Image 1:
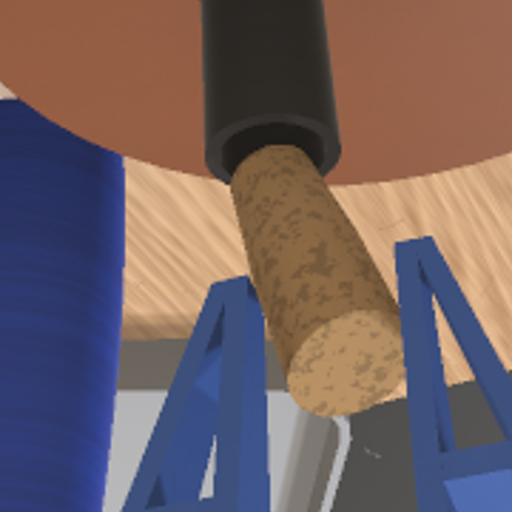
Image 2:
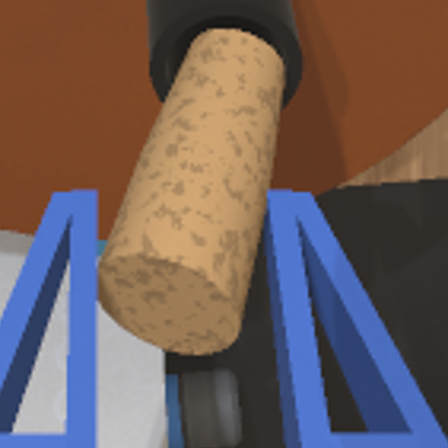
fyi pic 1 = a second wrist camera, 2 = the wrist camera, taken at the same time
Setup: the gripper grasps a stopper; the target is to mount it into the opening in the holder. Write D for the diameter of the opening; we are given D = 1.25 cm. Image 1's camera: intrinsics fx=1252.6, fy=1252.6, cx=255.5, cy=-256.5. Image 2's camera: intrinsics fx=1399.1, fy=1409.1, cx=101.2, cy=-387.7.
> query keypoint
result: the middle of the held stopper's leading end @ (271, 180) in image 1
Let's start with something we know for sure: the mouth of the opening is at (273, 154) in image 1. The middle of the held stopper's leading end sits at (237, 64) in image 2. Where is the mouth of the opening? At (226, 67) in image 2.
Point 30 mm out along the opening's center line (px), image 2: (256, 300)
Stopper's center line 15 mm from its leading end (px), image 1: (313, 274)
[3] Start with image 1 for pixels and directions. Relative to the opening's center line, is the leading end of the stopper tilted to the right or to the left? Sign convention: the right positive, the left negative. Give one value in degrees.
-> -14
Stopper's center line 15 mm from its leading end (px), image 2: (200, 189)
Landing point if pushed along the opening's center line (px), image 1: (270, 165)
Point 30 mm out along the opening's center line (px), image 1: (292, 427)
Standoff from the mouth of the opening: 2.0 mm
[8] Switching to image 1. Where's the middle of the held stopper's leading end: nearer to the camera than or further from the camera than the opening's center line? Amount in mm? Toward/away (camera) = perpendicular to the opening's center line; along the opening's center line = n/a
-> 2.1 mm further
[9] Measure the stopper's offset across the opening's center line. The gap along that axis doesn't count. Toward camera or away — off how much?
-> 2.1 mm away from the camera.
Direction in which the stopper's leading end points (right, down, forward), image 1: [-0.28, -0.34, 0.90]
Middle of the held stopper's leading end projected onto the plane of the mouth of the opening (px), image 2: (235, 51)
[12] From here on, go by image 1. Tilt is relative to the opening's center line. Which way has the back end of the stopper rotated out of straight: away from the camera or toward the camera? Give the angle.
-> Toward the camera, 17°
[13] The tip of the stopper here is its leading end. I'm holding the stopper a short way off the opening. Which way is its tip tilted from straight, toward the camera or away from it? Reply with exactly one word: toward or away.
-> away
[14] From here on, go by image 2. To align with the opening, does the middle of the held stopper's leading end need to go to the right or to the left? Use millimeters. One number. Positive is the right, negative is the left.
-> -1.1
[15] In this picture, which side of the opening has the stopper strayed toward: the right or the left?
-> It has strayed toward the right.
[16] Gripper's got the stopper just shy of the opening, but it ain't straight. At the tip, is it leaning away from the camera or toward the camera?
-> Toward
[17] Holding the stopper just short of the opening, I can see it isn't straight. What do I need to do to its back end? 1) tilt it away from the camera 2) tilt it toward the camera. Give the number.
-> 2
